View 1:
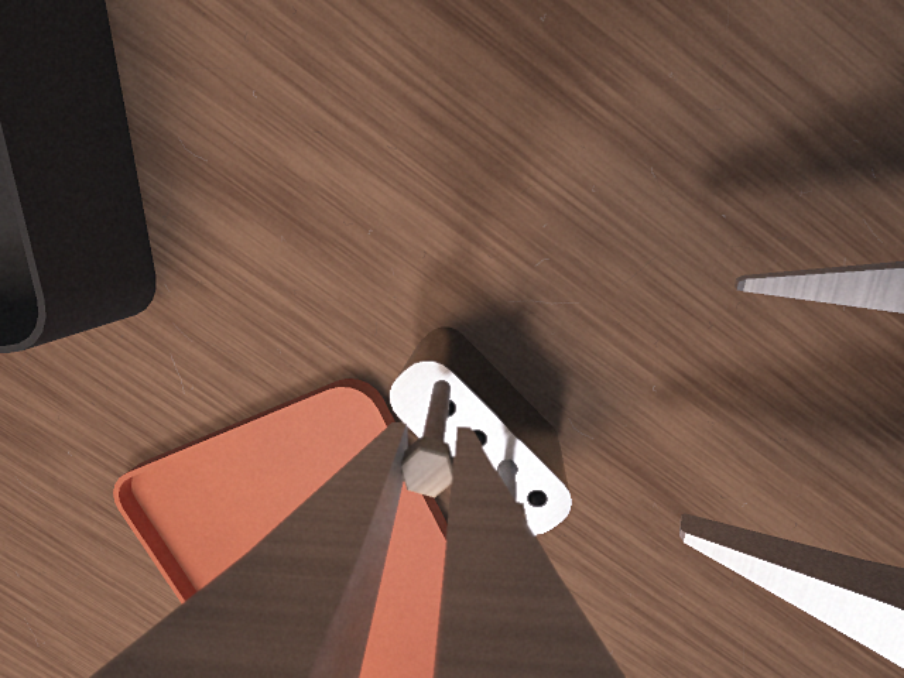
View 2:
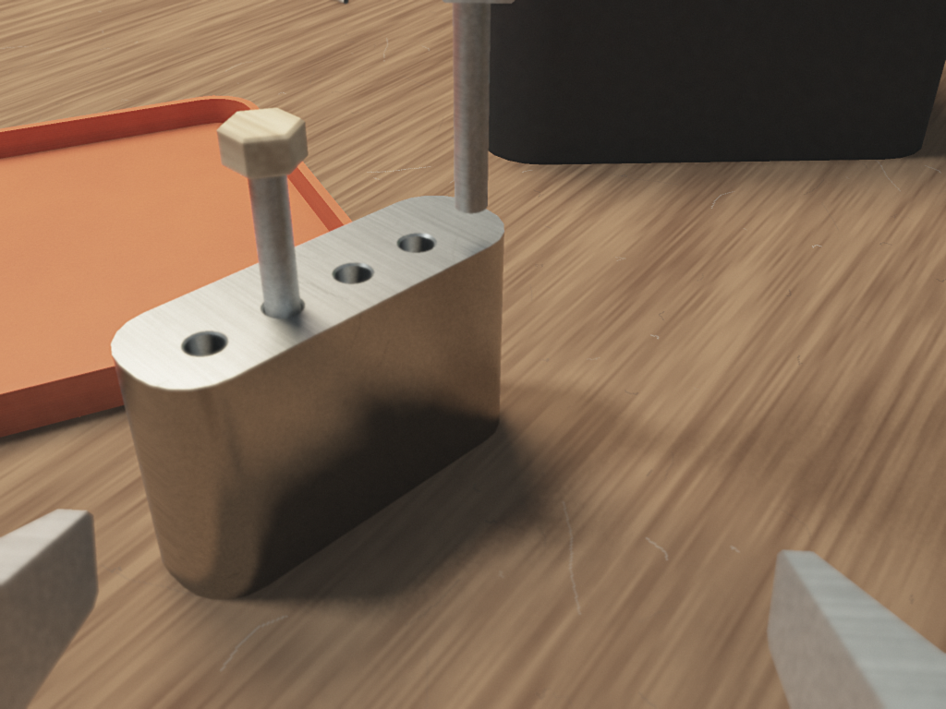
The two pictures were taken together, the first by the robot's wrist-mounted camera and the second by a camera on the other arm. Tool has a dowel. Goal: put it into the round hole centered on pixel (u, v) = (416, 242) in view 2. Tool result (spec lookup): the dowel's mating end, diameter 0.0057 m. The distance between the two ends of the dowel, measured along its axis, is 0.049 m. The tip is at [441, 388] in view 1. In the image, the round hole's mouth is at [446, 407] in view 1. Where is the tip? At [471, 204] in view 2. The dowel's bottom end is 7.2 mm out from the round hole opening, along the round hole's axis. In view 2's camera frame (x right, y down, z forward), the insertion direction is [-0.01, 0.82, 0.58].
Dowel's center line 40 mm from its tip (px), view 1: [430, 453]
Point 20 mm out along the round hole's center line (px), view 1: [437, 436]
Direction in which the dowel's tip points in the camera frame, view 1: [0.05, -0.27, 0.96]
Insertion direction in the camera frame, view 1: [0.11, -0.27, 0.96]
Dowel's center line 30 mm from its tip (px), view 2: [471, 35]
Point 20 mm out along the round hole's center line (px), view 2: [413, 136]
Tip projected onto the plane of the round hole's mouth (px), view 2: [470, 241]
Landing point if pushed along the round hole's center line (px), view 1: [444, 380]

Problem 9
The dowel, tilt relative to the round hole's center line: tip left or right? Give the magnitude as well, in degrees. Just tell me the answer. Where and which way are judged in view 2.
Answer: 0 degrees

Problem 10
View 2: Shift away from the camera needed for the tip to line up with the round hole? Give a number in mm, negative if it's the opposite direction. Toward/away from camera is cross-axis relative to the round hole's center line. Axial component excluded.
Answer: 0

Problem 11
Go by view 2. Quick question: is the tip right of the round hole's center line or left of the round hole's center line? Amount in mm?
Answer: Right, 9 mm

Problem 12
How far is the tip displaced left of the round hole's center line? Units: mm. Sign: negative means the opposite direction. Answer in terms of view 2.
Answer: -9

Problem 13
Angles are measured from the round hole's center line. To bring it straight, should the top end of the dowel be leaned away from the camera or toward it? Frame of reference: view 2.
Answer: Lean it 4 degrees away from the camera.
